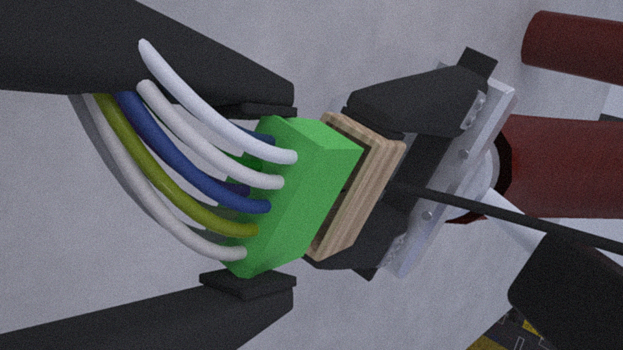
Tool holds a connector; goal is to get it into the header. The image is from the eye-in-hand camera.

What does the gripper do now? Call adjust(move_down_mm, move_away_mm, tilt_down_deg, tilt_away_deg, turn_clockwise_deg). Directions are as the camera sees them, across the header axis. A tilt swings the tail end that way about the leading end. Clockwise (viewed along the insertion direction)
adjust(0.0, 0.1, 0, 0, -2)

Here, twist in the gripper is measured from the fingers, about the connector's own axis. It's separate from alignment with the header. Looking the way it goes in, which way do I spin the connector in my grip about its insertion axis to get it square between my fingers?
Counterclockwise

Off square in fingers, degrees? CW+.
+31°
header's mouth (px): [321, 187]
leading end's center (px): [311, 189]
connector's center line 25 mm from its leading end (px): [258, 197]
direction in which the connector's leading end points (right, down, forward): [0.44, -0.04, 0.90]
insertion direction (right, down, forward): [0.44, -0.04, 0.90]
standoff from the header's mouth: 0.61 cm
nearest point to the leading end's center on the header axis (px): [311, 189]
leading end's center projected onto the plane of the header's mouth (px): [321, 187]
